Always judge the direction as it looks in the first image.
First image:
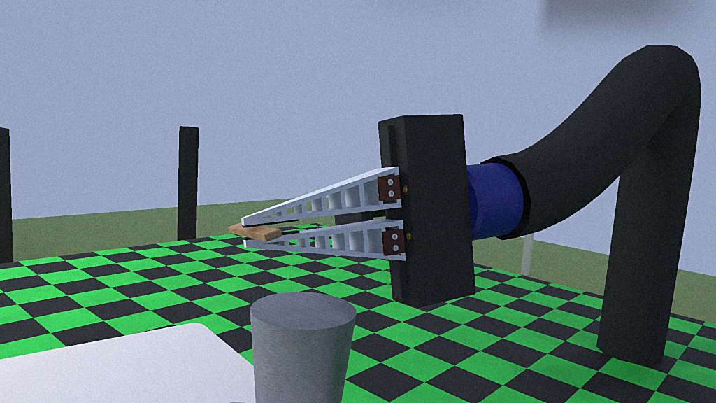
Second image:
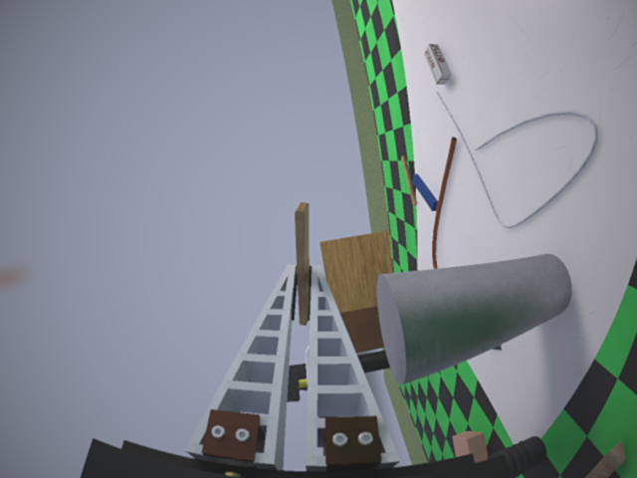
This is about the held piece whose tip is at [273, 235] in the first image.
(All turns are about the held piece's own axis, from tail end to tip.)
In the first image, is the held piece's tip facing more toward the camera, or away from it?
toward
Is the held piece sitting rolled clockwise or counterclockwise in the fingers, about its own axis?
counterclockwise
